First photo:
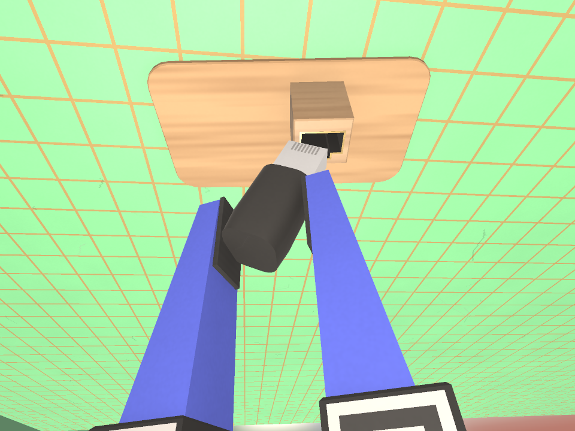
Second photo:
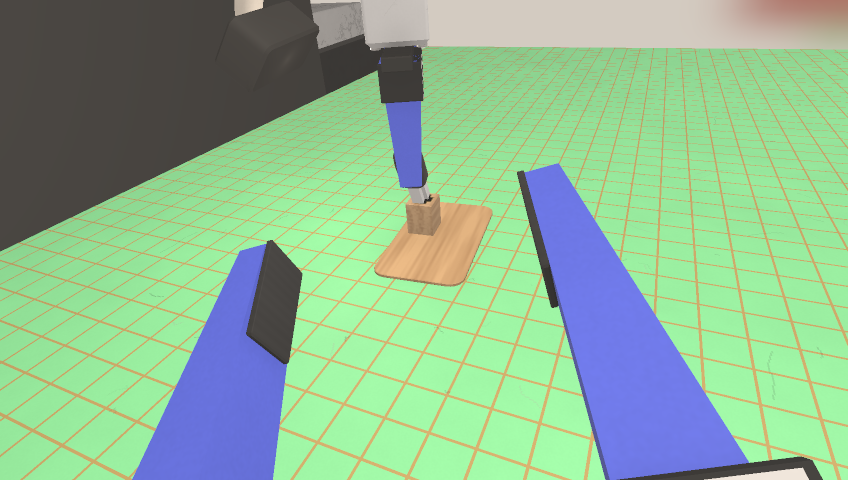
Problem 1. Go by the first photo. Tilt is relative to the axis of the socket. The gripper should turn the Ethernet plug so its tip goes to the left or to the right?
So the tip goes to the left.
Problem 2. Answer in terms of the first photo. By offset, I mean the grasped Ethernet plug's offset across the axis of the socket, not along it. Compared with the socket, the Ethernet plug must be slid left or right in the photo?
Right
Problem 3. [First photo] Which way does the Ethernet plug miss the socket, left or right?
left
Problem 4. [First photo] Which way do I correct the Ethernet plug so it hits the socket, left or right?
right
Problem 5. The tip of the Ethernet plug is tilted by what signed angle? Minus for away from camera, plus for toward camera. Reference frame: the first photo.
-5°
